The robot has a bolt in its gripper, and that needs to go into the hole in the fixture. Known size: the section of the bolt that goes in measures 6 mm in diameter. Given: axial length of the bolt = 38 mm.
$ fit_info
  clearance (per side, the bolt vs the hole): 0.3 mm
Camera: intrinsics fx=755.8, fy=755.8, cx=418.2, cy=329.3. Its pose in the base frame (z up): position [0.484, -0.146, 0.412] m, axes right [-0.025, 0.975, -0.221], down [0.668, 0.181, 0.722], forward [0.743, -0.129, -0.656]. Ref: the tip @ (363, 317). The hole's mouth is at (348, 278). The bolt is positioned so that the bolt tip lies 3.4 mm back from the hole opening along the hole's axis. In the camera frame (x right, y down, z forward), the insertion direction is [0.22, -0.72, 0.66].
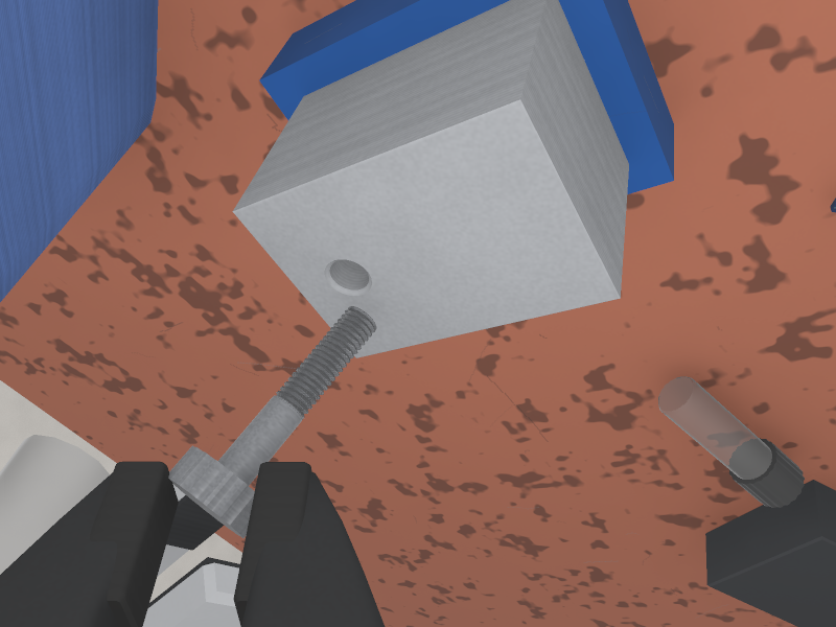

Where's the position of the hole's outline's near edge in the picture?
(353, 264)
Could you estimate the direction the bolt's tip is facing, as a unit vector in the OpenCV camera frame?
[0.57, -0.73, 0.38]
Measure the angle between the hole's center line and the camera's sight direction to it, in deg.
47
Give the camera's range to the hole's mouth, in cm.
12.3 cm
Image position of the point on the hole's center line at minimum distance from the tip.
(342, 292)
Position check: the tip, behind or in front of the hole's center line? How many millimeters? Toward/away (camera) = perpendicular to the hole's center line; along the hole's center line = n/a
3.9 mm behind
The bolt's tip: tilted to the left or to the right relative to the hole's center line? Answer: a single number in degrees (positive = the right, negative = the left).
17
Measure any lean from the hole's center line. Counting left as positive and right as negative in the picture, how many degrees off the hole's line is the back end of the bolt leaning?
17°
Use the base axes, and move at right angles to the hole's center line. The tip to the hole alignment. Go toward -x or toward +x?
-x
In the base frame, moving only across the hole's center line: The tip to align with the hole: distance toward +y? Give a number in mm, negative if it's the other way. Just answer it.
-3.3
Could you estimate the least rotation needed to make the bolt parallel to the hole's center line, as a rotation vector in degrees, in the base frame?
[-22, -13, 0]
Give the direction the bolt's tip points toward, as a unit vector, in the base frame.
[-0.22, 0.38, -0.90]
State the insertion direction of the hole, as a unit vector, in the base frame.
[0.00, 0.00, -1.00]
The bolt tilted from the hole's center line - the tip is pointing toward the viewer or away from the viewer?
toward
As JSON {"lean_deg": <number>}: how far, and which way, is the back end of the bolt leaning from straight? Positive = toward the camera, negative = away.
{"lean_deg": -20}
